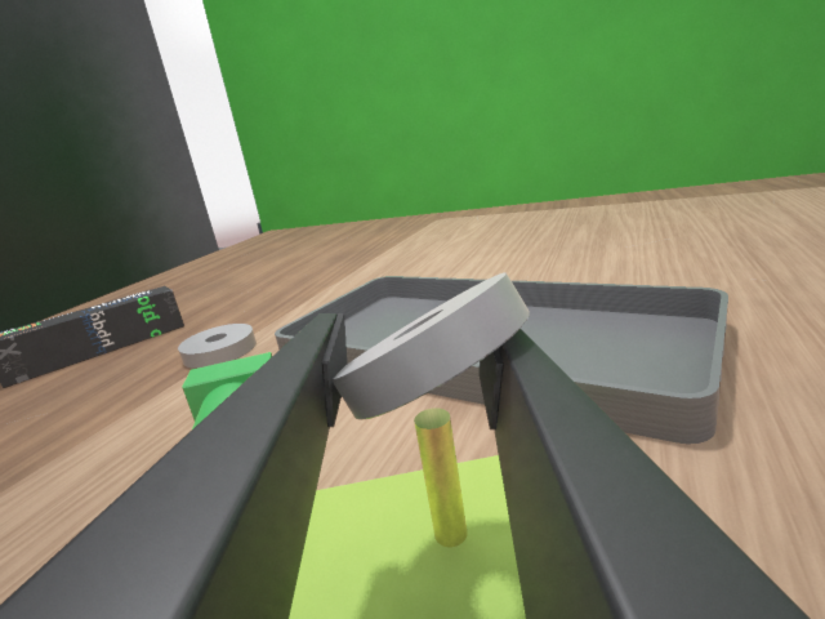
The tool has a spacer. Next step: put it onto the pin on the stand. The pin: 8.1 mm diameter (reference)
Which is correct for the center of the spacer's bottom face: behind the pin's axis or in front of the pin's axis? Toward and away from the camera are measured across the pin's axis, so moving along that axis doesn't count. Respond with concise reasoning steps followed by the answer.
Bottom at (441, 362), pin at (432, 418)
Gap along the axis ≈ 15.6 mm
Pushed straight on, it lands at (451, 429)
Its miss has a component of 13.6 px toward the viewer
Scale that way ≈ 2.67 px/mm
Offset = 13.6 / 2.67 = 5.1 mm
Answer: In front

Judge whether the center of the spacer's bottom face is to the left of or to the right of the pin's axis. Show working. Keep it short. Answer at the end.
Bottom at (441, 362), pin at (432, 418)
Gap along the axis ≈ 15.6 mm
Pushed straight on, it lands at (451, 429)
Its miss has a component of 17.0 px to the right
Scale that way ≈ 4.65 px/mm
Offset = 17.0 / 4.65 = 3.7 mm
Answer: Right

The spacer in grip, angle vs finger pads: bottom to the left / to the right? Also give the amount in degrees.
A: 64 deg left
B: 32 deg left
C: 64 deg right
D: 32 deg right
D

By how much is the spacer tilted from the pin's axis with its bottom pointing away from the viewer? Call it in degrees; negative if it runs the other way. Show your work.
If it were straight, the spacer would be seen about 63° from end-on
It's seen about 81° from end-on
Its upper end leans 81 - 63 = 18° away from the viewer, so its bottom points toward the viewer
Answer: -18

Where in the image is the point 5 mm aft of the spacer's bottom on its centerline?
(428, 341)

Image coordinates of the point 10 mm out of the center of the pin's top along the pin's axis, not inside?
(425, 378)

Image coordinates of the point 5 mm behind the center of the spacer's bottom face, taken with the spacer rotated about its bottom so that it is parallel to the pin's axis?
(437, 340)
